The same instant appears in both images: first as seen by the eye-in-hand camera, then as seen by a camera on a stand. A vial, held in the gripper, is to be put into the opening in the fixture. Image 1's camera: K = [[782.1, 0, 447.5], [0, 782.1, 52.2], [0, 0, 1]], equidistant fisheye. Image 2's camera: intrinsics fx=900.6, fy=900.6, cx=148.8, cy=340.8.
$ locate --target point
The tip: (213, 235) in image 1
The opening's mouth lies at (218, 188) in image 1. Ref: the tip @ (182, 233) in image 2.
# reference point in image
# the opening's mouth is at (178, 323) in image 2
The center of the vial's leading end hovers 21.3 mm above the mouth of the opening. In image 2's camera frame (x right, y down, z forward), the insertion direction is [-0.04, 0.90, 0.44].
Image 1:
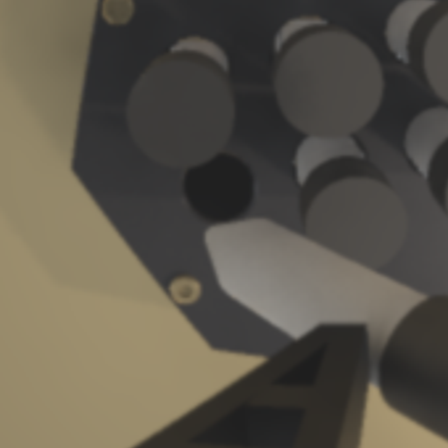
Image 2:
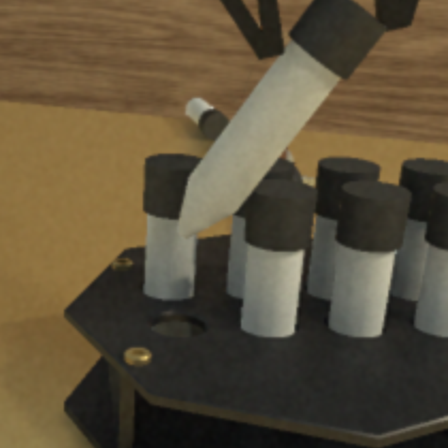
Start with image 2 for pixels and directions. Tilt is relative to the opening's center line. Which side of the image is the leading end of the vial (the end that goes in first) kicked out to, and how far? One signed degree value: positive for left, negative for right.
32.1°
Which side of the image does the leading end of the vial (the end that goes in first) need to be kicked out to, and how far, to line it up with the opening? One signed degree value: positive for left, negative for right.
-32.1°
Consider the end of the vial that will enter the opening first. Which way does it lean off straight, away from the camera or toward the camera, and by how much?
Away from the camera, 2.8°
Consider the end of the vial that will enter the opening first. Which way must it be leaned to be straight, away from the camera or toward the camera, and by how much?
Toward the camera, 2.8°
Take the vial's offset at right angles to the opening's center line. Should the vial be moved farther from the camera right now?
Yes
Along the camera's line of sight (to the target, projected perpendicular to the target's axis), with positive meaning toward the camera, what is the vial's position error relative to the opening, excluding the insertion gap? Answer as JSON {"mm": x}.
{"mm": 0.8}
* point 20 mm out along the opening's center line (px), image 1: (215, 227)
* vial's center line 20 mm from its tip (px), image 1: (291, 281)
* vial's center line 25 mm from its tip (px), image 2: (254, 139)
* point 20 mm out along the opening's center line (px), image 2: (184, 238)
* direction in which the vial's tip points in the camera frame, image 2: [-0.56, 0.71, 0.43]
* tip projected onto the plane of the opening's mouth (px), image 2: (176, 324)
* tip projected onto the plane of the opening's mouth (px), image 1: (216, 192)
